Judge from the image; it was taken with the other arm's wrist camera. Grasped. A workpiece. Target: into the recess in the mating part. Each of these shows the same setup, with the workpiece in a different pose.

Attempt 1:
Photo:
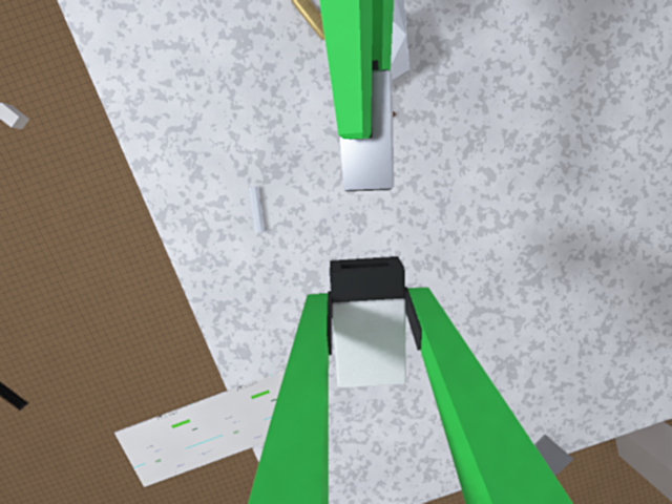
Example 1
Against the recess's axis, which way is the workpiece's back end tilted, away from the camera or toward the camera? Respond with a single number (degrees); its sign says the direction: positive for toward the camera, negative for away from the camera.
0

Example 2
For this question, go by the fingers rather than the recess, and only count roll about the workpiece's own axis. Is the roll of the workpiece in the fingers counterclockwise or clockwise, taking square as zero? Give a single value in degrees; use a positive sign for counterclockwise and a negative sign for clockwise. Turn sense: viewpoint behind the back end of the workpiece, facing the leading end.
10

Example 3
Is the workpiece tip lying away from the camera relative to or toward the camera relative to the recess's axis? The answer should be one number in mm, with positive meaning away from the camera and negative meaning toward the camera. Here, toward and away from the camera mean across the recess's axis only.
4

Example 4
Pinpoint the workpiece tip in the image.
(369, 190)

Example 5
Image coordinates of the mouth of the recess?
(365, 264)

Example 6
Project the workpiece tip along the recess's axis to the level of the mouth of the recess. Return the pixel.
(371, 260)

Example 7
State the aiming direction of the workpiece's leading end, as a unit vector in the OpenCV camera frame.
[0.06, 0.96, 0.27]

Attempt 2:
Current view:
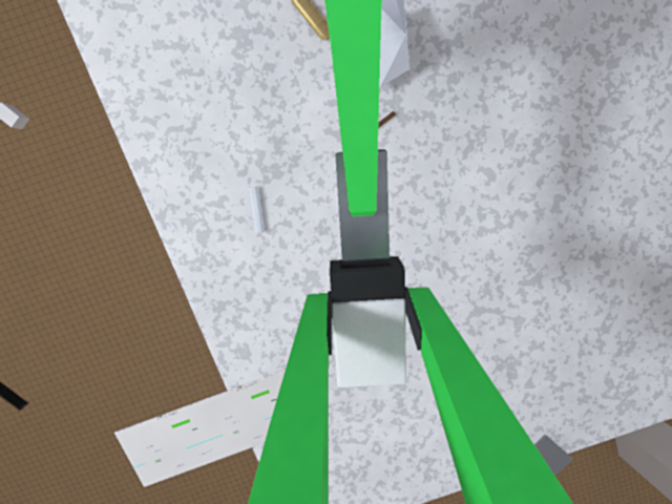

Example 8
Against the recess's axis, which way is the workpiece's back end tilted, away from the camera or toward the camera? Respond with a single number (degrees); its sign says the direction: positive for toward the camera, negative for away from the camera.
0

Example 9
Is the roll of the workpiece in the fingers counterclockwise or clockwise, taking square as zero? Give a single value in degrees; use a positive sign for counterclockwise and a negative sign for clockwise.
0

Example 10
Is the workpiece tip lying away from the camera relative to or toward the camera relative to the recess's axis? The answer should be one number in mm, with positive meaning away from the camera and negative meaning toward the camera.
0

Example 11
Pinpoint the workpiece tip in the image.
(365, 258)

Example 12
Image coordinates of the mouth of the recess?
(365, 264)

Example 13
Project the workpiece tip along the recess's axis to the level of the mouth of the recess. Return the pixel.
(365, 264)

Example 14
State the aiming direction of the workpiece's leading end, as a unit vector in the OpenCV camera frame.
[0.06, 0.96, 0.27]

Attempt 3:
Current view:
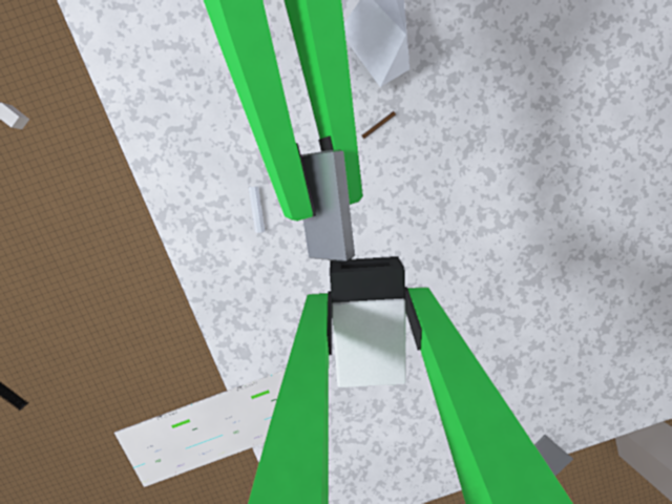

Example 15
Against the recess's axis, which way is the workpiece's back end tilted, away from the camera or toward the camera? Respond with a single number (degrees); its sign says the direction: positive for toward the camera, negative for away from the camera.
-1

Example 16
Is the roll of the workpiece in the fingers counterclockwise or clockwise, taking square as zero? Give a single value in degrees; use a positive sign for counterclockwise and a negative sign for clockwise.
28

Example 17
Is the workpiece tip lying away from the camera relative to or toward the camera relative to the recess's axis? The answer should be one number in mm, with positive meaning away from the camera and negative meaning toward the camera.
1

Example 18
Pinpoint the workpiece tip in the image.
(331, 258)

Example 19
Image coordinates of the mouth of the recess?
(365, 264)

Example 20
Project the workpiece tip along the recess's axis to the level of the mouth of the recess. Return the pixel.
(332, 265)

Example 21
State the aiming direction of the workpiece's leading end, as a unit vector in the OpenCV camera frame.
[0.12, 0.96, 0.26]

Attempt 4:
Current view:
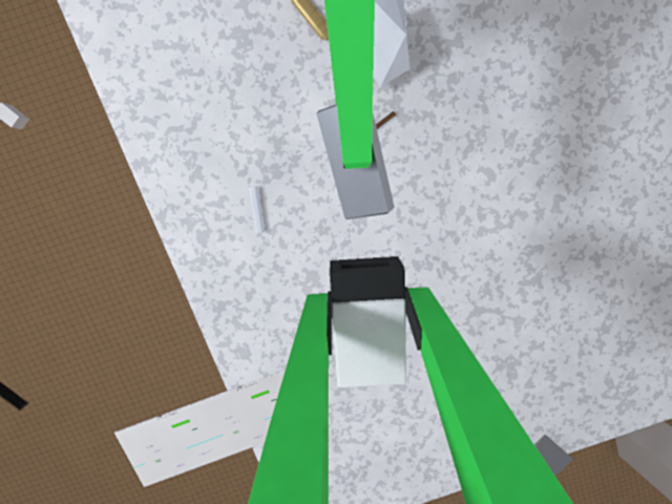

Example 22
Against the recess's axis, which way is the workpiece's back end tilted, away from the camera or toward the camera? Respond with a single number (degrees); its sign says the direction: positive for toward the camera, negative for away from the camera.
2

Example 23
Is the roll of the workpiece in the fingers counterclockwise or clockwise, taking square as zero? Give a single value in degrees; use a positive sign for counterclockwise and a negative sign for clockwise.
-31

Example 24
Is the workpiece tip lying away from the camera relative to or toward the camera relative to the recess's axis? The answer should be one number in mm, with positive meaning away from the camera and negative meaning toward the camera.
0

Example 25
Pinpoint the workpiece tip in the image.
(369, 214)

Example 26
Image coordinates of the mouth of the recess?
(365, 264)

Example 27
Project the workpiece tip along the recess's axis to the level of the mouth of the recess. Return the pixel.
(371, 263)

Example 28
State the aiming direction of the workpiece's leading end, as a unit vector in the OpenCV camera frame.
[0.26, 0.92, 0.29]

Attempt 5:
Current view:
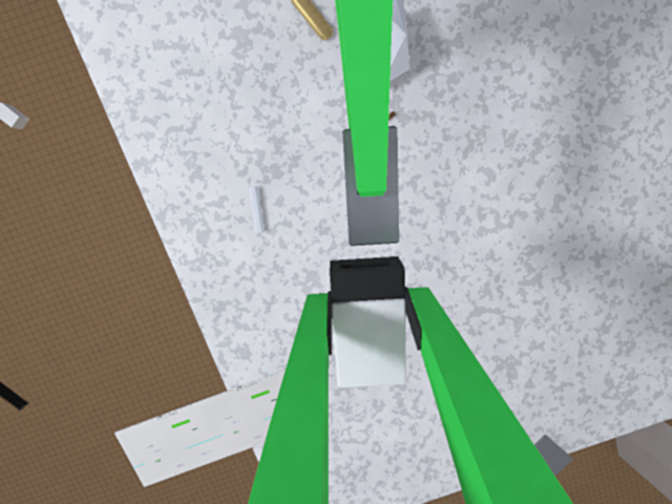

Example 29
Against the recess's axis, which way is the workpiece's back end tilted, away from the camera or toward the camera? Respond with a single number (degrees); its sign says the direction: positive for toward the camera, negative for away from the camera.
0

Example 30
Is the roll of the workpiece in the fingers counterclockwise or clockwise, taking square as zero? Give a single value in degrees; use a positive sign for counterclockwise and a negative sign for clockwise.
0

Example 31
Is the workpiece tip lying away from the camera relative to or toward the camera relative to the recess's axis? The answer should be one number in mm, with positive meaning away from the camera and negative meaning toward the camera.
-4

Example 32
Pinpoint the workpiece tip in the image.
(373, 243)

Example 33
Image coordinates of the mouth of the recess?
(365, 264)

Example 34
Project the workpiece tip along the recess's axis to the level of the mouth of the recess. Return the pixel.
(374, 267)

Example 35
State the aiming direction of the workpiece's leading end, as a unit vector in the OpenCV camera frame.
[0.07, 0.96, 0.27]

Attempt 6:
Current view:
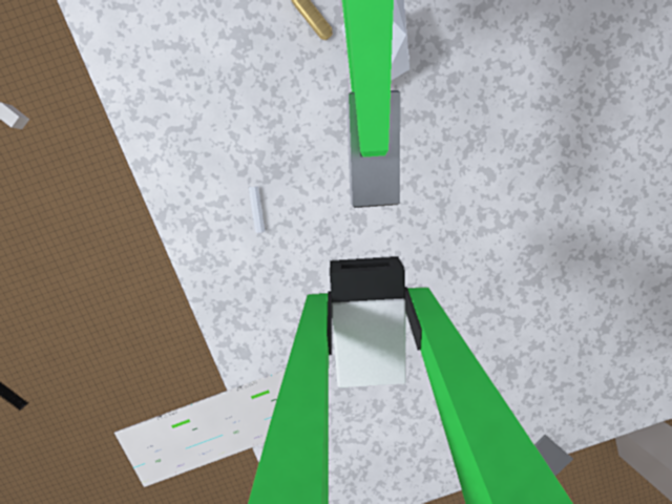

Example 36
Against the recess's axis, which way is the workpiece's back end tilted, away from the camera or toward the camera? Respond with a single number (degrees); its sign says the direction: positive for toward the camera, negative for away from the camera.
2

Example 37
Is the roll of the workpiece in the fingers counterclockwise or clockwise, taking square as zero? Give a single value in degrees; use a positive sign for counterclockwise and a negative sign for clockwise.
6

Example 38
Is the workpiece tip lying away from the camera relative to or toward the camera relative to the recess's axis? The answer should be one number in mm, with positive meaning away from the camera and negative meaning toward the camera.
5

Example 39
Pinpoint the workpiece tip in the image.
(374, 205)

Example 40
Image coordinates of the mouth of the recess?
(365, 264)

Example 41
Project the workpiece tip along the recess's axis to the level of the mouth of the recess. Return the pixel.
(376, 259)

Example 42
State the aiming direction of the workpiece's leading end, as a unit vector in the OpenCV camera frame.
[0.05, 0.95, 0.31]
